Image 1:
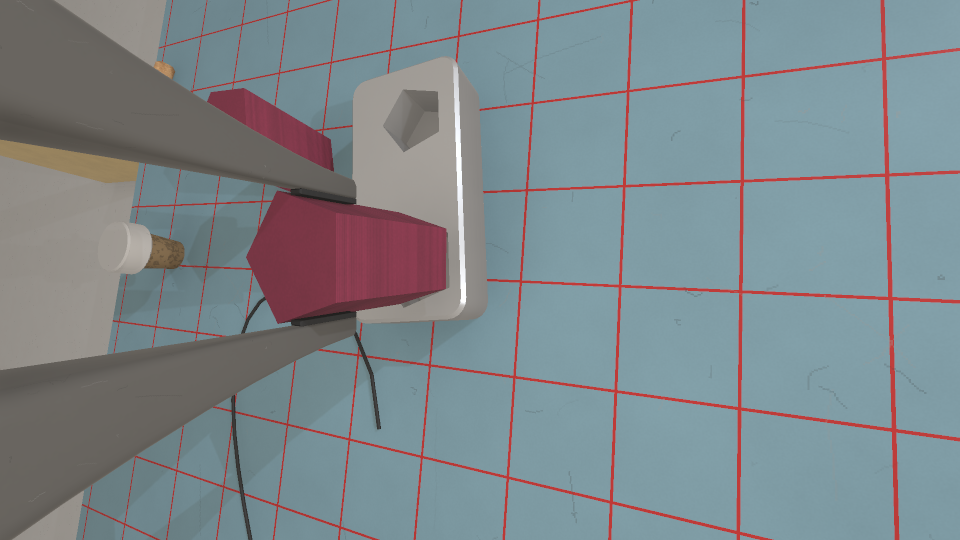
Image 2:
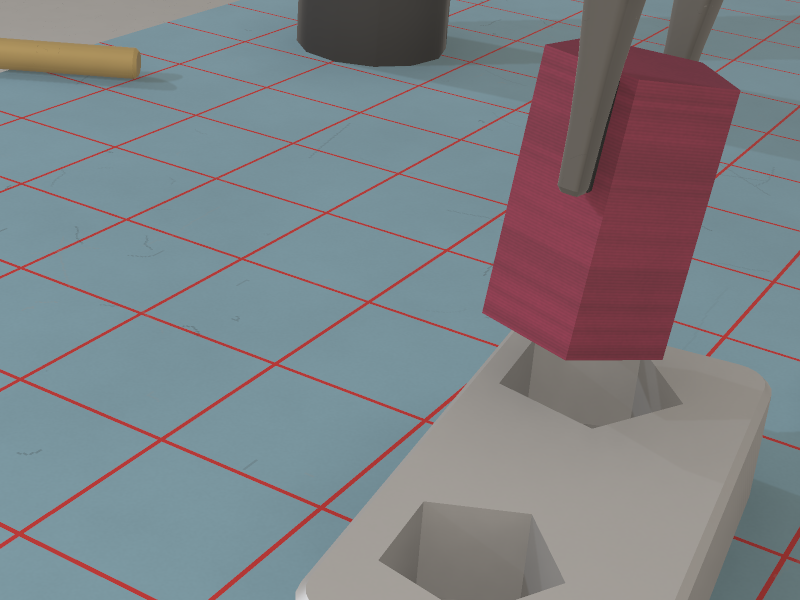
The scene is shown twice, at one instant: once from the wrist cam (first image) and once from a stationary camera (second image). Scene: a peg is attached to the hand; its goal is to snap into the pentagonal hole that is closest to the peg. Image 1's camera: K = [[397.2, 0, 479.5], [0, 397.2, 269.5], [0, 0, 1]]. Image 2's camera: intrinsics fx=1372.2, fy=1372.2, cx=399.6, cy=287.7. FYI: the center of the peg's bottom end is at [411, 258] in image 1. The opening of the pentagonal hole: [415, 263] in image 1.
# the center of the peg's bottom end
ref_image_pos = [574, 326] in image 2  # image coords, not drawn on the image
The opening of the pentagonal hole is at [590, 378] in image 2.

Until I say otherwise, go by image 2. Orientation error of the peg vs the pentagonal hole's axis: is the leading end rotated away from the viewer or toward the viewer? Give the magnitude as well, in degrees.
7 deg toward
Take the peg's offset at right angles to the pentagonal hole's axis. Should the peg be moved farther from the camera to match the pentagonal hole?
No
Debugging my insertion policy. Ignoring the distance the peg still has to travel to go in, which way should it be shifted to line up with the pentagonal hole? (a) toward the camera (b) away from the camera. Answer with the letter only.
a
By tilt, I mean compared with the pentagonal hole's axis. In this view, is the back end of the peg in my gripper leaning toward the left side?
No
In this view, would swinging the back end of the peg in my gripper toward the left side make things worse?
No
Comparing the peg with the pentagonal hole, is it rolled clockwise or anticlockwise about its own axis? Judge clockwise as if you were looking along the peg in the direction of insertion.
clockwise
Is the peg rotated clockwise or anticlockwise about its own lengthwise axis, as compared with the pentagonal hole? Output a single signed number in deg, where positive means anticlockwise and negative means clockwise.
-7
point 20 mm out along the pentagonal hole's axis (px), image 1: [389, 256]
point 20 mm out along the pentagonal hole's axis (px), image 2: [602, 295]
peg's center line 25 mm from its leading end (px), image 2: [603, 215]
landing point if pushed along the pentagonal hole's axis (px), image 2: [567, 372]
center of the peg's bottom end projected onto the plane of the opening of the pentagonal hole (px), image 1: [425, 262]
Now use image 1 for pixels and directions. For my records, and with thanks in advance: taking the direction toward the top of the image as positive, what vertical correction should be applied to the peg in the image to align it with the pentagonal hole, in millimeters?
-2 mm
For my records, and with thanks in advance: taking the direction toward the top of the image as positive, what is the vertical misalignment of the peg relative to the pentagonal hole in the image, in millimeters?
+2 mm
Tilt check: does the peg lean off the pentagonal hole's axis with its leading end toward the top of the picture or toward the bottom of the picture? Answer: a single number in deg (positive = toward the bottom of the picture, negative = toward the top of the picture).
-9
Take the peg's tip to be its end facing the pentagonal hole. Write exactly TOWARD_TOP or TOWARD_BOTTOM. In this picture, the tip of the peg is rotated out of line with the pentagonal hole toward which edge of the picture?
TOWARD_TOP
